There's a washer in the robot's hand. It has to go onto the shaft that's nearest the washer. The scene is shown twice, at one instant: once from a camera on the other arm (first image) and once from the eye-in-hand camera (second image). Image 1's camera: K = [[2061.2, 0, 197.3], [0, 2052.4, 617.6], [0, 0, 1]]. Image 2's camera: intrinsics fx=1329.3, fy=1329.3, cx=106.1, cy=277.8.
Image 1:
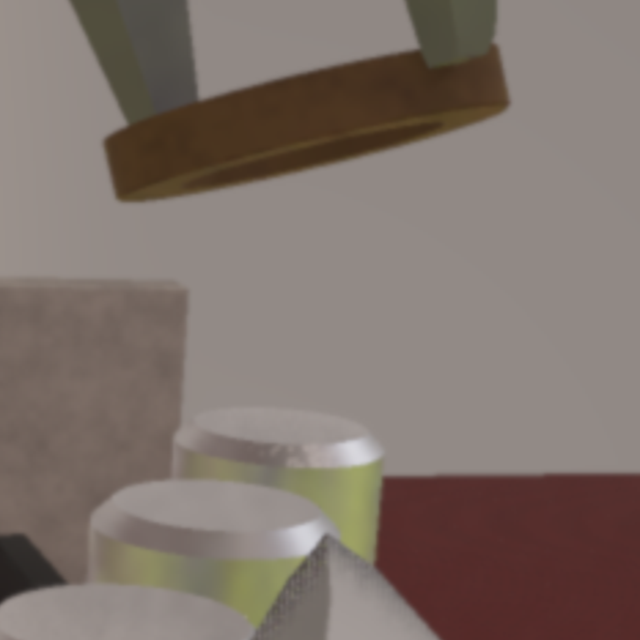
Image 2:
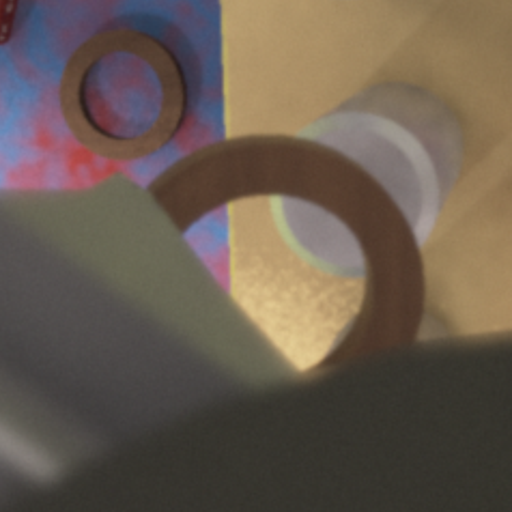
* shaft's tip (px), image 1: [216, 504]
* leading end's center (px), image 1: [312, 156]
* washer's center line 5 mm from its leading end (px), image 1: [299, 100]
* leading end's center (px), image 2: [260, 284]
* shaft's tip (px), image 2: [350, 198]
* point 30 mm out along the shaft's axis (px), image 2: [311, 243]
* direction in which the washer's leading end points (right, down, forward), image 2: [0.00, -0.32, 0.95]
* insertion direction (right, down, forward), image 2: [0.32, -0.23, 0.92]
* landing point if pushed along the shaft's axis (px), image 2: [309, 231]
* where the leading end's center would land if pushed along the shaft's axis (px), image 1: [285, 500]
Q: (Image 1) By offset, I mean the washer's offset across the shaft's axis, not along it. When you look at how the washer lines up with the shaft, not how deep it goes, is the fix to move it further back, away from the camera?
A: No
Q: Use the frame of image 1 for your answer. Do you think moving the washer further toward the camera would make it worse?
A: No
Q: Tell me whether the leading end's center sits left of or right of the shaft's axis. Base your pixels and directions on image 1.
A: right
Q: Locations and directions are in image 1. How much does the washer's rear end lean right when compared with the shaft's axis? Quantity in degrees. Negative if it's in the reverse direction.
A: -17
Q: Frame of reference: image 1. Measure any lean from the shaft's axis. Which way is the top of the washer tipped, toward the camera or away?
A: away
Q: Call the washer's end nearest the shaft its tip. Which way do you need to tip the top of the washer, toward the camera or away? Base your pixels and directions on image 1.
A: toward
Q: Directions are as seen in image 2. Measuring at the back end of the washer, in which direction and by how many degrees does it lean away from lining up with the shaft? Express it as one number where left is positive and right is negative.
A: -18°
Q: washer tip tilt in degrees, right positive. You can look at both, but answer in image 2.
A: -18
